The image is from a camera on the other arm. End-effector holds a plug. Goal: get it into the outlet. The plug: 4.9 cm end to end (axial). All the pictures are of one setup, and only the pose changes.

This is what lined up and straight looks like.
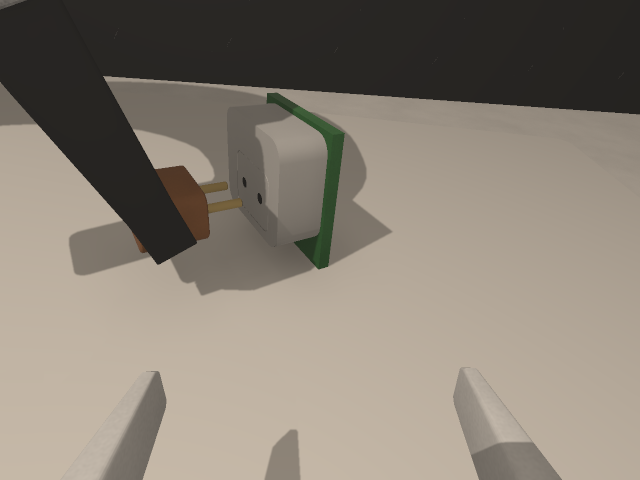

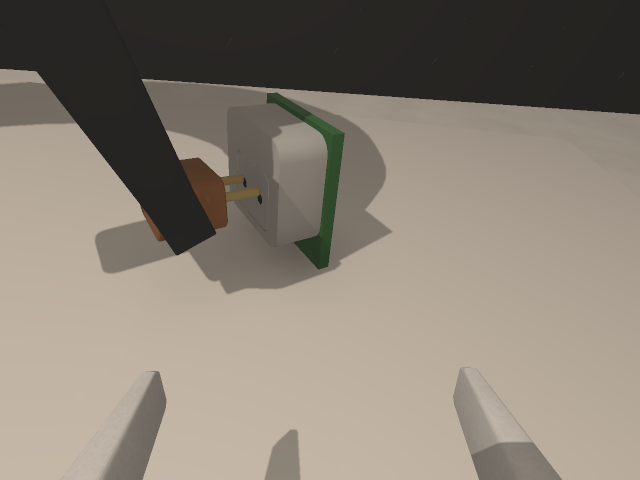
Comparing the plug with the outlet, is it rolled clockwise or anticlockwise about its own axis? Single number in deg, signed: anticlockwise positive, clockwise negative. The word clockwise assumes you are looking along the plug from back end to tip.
5.5

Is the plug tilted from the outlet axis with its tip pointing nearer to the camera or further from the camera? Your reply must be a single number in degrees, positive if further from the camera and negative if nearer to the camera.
0.0

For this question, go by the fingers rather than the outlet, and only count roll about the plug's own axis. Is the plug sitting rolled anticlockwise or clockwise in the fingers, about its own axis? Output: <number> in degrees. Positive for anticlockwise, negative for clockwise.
5.5

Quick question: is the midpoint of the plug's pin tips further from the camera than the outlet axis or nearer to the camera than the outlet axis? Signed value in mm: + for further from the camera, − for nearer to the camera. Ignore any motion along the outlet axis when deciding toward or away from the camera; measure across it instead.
-7.0

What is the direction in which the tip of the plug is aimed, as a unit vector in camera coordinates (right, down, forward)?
[0.85, -0.23, 0.47]

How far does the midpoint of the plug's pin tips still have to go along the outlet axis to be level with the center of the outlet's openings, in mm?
2.8 mm

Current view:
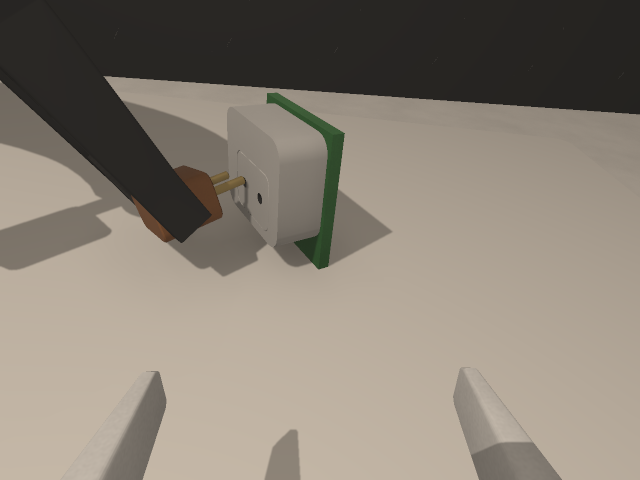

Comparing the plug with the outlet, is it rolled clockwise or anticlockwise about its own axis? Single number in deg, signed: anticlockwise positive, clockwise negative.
15.1

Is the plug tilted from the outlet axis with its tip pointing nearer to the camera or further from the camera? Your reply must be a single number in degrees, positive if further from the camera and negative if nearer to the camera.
2.4

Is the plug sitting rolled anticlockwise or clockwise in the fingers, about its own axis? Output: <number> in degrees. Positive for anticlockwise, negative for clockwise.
0.0

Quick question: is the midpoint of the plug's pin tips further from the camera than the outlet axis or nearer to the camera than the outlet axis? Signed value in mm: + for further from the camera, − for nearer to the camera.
13.1

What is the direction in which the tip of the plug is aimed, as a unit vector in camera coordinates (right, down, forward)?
[0.78, -0.43, 0.46]

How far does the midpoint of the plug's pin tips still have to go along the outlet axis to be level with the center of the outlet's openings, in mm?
2.7 mm

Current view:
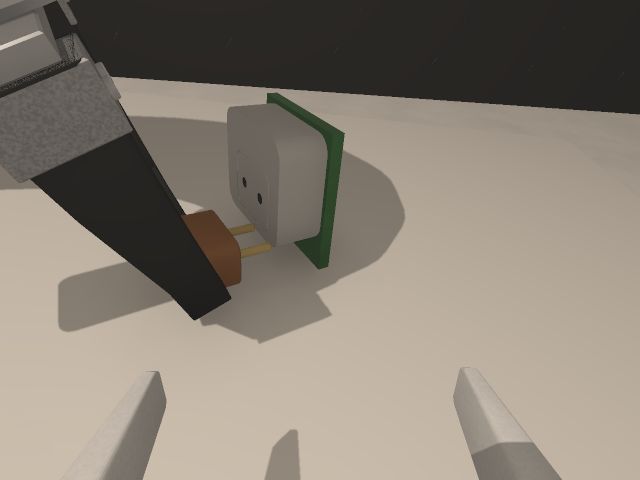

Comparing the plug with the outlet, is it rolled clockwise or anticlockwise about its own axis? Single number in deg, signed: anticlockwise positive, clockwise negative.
0.0

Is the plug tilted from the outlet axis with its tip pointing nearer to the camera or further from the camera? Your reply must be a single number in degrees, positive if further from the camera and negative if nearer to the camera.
0.7

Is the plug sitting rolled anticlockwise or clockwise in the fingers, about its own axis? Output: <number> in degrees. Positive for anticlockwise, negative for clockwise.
6.4

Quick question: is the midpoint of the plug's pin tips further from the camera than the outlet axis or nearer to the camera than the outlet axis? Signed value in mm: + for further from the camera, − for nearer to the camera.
-3.3

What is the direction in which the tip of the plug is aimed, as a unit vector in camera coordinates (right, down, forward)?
[0.84, -0.23, 0.48]

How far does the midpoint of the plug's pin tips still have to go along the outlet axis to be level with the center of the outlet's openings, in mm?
1.5 mm

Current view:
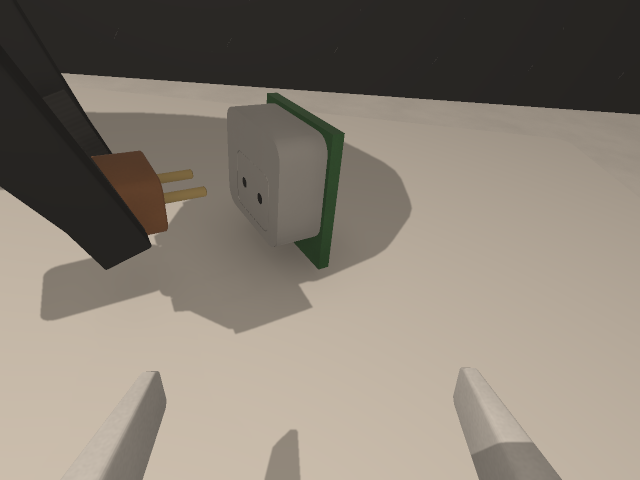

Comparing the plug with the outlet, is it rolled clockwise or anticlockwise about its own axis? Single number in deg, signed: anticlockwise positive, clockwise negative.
0.9

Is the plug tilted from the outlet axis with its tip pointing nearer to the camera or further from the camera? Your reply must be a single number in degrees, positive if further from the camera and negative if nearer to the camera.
0.2

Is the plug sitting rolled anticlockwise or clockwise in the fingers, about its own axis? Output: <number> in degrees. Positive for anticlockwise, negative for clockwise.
10.0

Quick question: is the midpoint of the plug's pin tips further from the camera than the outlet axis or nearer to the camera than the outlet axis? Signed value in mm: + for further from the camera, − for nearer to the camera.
-12.7

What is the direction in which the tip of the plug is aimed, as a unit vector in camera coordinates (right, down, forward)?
[0.85, -0.23, 0.48]

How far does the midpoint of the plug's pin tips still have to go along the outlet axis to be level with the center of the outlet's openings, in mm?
28.4 mm
